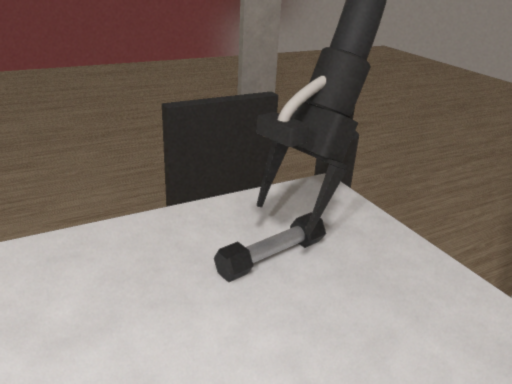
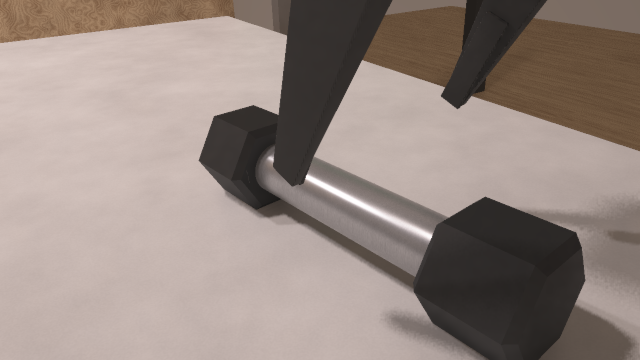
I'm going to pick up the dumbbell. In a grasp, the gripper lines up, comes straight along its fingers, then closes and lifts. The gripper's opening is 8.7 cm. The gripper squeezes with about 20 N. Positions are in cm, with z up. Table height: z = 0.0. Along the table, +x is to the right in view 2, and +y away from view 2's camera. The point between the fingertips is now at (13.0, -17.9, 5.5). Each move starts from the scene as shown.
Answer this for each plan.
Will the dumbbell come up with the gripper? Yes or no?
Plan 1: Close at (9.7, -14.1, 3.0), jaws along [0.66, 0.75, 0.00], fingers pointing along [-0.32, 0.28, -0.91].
No
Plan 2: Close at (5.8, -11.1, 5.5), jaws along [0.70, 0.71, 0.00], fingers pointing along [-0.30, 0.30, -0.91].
No
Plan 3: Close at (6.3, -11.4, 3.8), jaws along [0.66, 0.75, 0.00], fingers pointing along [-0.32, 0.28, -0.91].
No
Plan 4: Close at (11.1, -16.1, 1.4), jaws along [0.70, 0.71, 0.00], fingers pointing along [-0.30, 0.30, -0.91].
Yes
